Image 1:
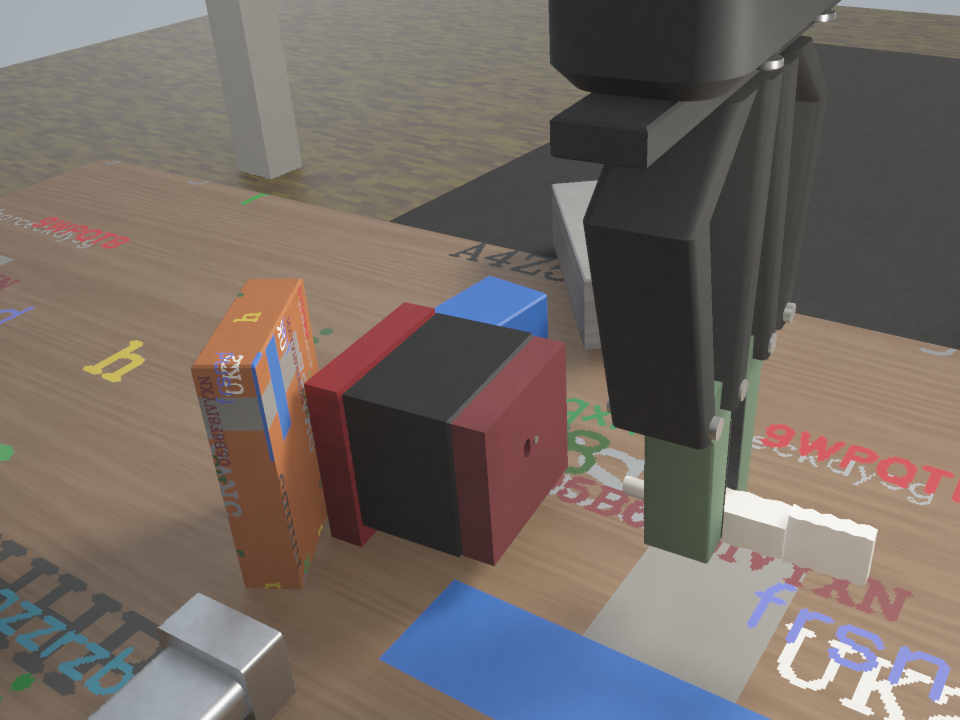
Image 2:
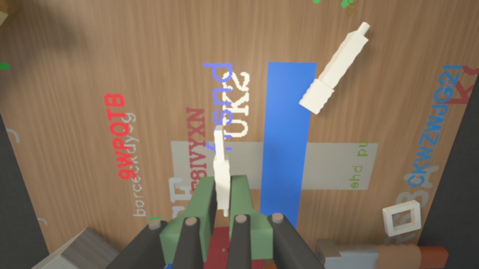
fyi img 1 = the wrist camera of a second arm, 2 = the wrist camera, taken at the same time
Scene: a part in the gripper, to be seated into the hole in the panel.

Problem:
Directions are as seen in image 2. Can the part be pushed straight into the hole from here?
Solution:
No. Move the part 3 mm toward the camera. Then slide it straight in.
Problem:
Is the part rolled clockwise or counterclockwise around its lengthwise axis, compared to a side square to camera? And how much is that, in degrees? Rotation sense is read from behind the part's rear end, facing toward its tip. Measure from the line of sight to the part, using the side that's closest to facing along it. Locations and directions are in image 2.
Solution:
Can't tell exactly from this view: probably between 31° clockwise and 7° counterclockwise. A closer look or another angle would help.
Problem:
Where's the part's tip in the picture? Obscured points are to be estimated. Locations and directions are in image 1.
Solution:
x=624, y=484
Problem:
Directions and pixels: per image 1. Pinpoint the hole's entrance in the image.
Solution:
x=527, y=449
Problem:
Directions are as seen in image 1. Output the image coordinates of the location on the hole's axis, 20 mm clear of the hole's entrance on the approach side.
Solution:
x=600, y=469
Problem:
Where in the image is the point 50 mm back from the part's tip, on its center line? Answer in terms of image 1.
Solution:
x=835, y=547
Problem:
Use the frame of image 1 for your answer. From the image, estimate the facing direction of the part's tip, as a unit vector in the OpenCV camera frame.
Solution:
[-0.86, -0.22, 0.46]
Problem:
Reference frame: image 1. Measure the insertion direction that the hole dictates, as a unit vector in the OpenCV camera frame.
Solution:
[-0.87, -0.20, 0.44]
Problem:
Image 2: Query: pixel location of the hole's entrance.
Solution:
x=230, y=249
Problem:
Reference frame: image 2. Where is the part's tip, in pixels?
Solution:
x=226, y=214
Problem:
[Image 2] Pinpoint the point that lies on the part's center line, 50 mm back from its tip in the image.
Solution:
x=220, y=140
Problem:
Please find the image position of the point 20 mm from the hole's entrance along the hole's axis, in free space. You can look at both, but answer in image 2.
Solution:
x=227, y=225
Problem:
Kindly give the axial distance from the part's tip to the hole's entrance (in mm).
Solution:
26 mm
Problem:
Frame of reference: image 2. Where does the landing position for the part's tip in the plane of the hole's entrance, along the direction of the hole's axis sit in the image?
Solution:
x=230, y=246
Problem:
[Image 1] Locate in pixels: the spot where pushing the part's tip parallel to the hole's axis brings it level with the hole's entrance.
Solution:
x=528, y=458
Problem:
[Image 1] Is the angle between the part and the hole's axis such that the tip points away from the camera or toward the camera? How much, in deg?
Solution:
away, 1°
